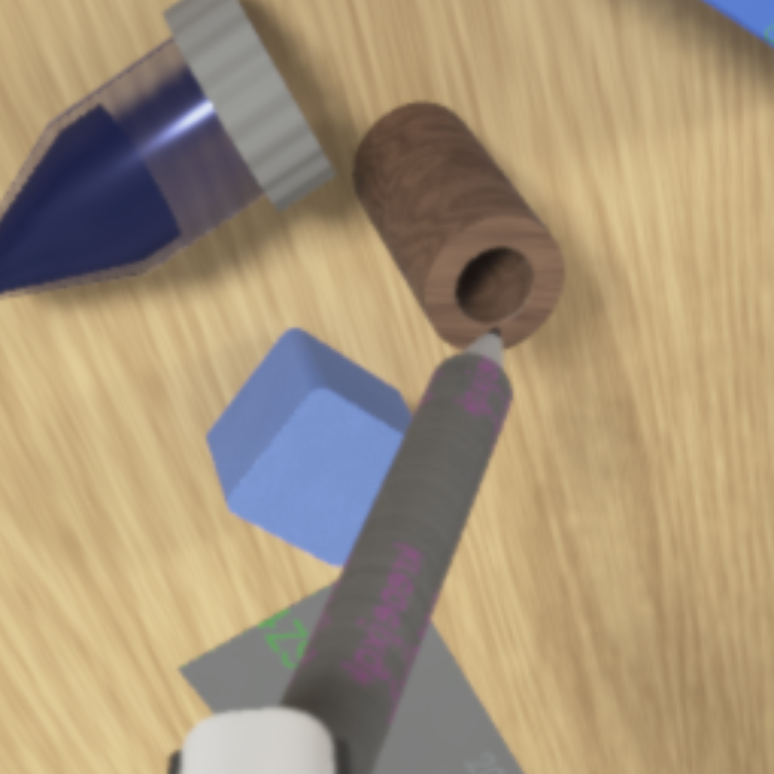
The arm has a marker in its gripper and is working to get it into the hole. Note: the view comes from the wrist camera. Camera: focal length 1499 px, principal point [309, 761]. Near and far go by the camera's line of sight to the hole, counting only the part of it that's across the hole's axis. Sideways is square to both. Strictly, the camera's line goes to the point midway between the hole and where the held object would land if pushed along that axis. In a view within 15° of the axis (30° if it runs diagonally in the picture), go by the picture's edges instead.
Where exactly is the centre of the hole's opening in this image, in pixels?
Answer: [494, 287]
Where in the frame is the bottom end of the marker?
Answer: [496, 330]
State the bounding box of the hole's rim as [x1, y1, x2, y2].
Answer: [456, 248, 532, 324]
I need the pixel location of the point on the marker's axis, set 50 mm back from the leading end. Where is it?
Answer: [419, 514]
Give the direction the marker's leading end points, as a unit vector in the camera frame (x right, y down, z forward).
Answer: [0.28, -0.66, 0.70]
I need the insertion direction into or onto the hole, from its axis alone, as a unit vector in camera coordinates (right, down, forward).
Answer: [-0.21, -0.67, 0.71]
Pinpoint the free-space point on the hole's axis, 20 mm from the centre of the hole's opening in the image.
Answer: [535, 348]
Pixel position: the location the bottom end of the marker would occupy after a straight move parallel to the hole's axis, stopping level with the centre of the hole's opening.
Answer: [462, 278]
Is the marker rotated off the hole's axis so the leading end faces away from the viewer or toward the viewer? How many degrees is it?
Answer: Away, 17°
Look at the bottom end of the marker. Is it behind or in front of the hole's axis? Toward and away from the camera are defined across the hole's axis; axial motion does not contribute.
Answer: In front
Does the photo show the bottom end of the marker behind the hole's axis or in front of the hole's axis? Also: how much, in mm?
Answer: In front, 4.7 mm
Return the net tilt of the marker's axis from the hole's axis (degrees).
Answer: 29°
